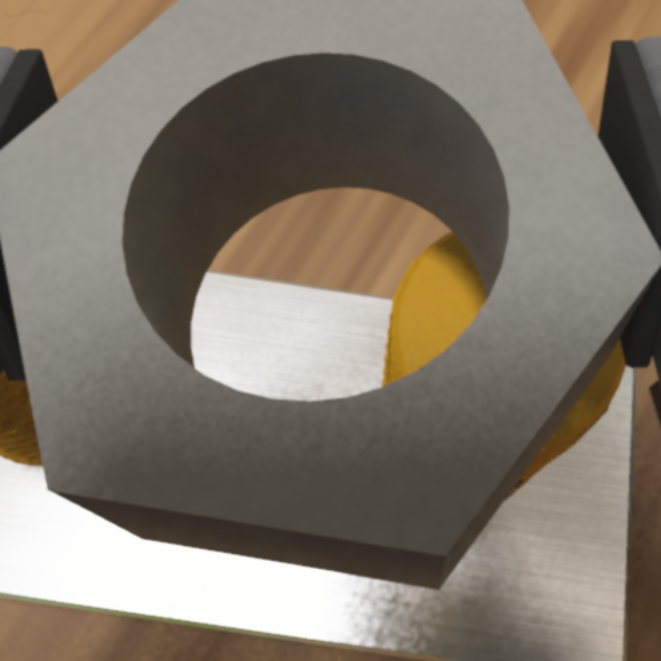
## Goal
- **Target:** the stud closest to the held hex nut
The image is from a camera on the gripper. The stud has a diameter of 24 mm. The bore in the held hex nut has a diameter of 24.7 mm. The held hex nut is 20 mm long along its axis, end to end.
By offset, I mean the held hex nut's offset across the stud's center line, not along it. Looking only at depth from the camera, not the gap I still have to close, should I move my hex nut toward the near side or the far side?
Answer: Toward the far side.

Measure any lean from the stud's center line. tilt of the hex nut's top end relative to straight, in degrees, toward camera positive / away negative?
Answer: -2°

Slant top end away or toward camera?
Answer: toward

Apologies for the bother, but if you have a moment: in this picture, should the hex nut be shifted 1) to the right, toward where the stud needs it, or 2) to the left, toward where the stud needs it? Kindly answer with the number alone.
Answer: 1

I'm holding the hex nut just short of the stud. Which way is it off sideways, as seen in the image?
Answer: Left.

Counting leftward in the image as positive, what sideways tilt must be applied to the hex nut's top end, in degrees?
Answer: -4°

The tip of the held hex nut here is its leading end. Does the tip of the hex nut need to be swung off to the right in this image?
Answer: No.

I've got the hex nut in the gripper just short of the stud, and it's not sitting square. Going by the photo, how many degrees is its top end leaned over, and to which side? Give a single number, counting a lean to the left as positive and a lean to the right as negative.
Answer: 4°
